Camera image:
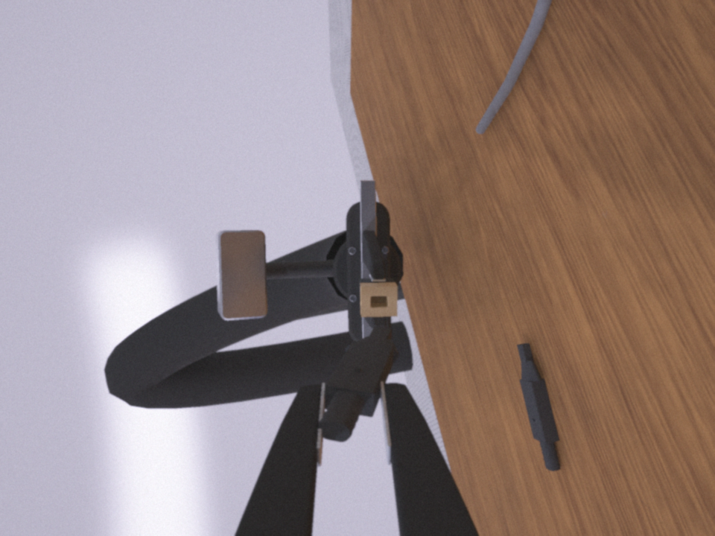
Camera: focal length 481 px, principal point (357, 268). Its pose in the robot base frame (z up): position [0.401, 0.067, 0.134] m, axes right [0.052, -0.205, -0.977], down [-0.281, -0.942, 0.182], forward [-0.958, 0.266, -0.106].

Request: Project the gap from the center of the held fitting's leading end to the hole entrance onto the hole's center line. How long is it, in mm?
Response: Unclear when looking along the axis: roughly 21 to 44 mm. A look from the side would help.
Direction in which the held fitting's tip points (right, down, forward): [0.24, -0.27, 0.93]
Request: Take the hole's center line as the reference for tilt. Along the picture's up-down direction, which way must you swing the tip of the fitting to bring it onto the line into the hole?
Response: Downward
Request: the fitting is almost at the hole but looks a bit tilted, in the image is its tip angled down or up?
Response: its tip is angled up.
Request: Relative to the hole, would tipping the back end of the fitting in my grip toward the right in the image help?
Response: Yes
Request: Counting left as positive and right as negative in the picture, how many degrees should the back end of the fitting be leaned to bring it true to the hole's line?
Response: -15°
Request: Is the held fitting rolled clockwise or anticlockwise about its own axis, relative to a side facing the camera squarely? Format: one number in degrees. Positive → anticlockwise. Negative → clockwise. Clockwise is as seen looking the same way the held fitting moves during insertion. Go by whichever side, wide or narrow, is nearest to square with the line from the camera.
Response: +21
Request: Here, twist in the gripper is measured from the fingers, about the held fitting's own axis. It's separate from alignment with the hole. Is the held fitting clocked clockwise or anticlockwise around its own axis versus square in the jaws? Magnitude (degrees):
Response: Clockwise, 3 deg
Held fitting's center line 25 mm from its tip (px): (369, 360)
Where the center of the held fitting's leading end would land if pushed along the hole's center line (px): (378, 316)
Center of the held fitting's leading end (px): (382, 332)
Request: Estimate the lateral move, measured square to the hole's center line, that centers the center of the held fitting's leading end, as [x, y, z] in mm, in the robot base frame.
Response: [2.8, 6.0, -1.3]
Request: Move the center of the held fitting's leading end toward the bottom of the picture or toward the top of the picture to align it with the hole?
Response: Up
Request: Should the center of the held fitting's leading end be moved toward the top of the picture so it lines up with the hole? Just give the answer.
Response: Yes
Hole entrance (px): (379, 301)
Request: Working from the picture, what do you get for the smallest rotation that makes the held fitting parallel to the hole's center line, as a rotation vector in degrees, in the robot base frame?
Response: [6, 15, 5]
